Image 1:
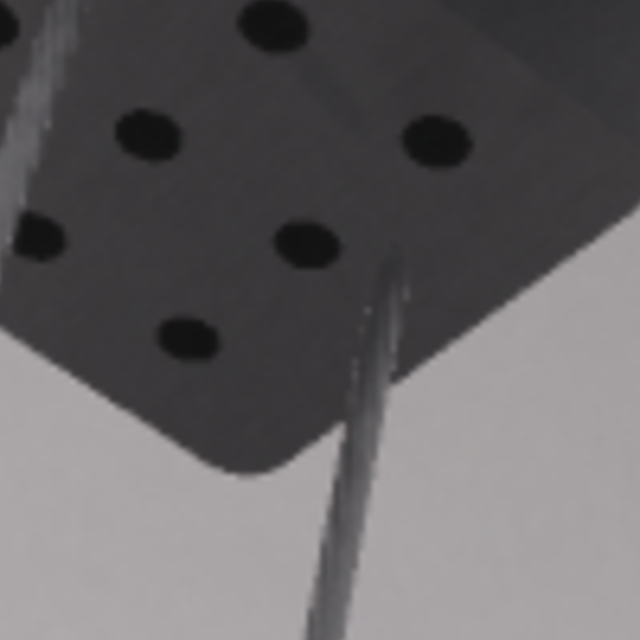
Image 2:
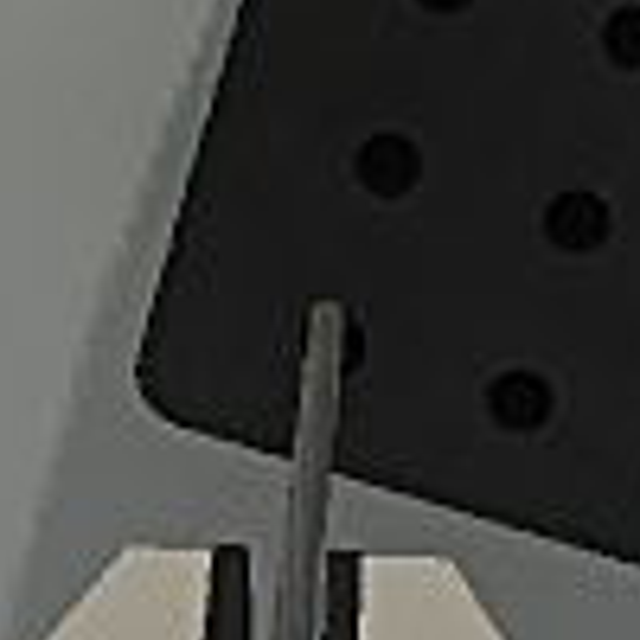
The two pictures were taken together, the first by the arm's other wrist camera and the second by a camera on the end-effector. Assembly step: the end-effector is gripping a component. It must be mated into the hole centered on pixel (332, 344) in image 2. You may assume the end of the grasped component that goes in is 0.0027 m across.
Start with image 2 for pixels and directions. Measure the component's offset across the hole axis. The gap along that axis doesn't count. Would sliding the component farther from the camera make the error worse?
No
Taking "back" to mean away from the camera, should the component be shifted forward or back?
back
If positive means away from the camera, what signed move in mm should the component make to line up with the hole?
+6 mm
